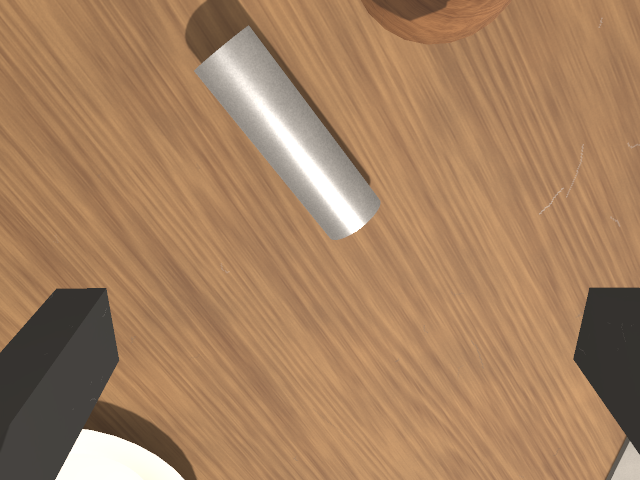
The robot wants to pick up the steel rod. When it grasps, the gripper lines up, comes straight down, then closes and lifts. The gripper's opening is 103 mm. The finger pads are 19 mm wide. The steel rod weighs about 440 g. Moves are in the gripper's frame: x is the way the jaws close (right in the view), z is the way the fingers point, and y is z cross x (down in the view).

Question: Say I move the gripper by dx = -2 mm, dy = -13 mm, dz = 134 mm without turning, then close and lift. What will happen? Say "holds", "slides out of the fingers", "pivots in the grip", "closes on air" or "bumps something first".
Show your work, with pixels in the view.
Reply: Open fingertips: (207, 128) and (447, 128)
Their height above the table: 7 mm
Way in: clear.
The fingers overlap it by 21 mm from their tips.
Width at the pads: 44 mm
Once gripped, the pads press on it head-on.
Weight: about 440 g
Center of mass: (292, 138), 3 mm horizontally from the middle of where it's gripped
The pads can hold that.
Answer: holds
